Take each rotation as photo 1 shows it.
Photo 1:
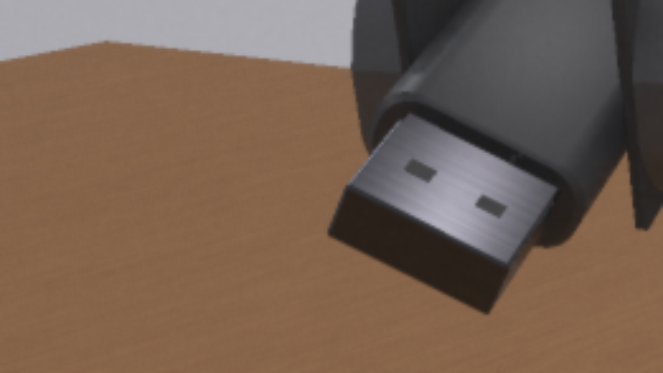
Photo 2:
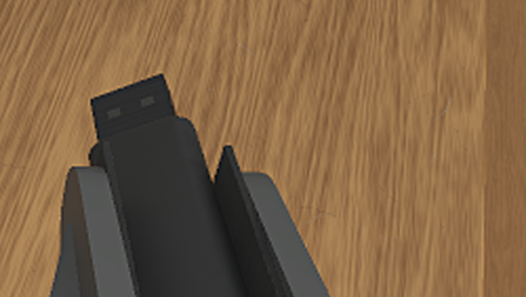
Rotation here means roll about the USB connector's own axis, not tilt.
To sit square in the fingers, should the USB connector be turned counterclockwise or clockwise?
Counterclockwise
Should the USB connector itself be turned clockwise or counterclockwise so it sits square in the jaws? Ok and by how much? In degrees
Counterclockwise, 28 degrees
